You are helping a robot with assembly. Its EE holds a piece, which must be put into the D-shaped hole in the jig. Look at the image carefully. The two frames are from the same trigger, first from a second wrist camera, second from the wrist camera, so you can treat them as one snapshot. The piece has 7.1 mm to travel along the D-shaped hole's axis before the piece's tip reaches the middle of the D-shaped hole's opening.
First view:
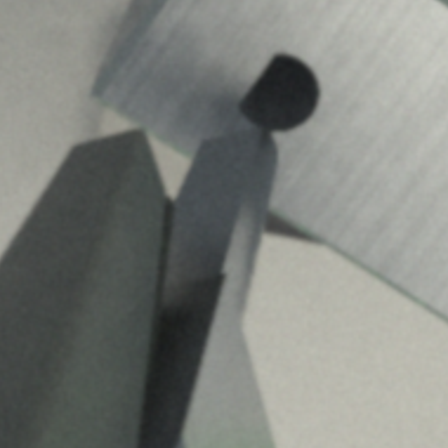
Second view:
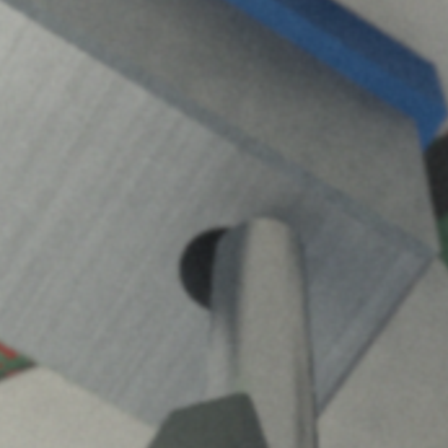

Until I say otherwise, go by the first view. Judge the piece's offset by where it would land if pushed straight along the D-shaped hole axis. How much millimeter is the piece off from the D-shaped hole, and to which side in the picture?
4.4 mm to the left
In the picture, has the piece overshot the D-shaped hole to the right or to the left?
It has overshot to the left.
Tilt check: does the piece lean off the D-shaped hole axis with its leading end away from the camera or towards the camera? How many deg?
7 degrees away
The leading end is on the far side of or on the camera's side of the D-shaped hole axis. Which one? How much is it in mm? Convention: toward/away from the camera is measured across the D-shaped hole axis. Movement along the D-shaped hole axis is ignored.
4.9 mm to the far side
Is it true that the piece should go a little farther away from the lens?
No
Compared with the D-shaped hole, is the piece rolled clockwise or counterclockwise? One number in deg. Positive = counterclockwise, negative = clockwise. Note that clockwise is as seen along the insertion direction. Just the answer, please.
-40
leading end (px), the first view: (238, 154)
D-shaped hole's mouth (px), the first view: (277, 92)
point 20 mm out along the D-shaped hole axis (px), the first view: (276, 173)
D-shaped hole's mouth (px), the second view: (225, 270)
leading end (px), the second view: (260, 258)
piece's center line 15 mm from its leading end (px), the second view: (260, 345)
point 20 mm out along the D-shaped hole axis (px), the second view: (201, 361)
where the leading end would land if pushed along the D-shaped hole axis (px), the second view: (265, 231)
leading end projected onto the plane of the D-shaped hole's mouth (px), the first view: (241, 127)
